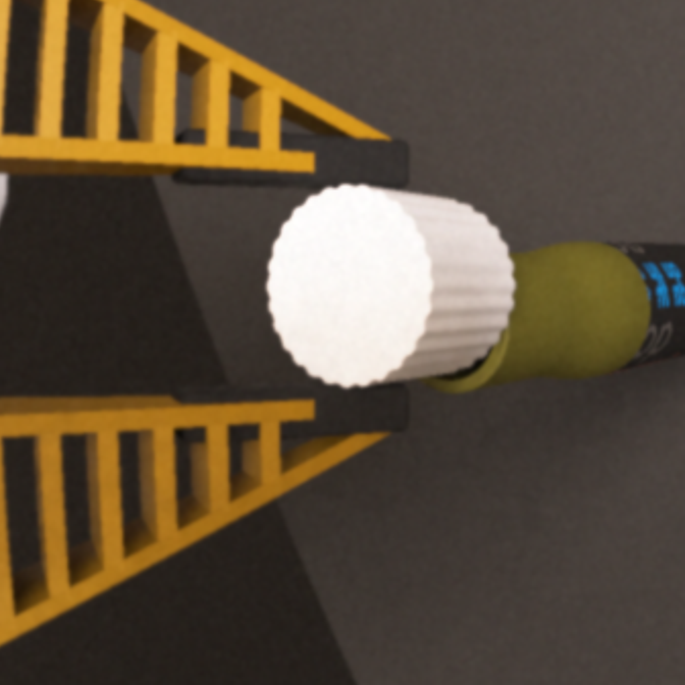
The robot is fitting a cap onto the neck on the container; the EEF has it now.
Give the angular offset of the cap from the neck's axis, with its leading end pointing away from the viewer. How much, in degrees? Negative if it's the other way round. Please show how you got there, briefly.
If it were straight, the cap would be seen about 36° from end-on
It's seen about 30° from end-on
Its rear end leans 36 - 30 = 6° toward the viewer, so its leading end points away from the viewer
So: 6
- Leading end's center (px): x=436, y=285
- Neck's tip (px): x=447, y=323
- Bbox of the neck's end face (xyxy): [391, 252, 507, 393]
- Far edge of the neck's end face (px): x=392, y=326
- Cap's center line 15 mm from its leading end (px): x=375, y=285
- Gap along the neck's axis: 2.4 mm
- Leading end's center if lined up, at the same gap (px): x=437, y=324
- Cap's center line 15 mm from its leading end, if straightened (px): x=366, y=289
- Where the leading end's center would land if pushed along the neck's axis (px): x=446, y=285
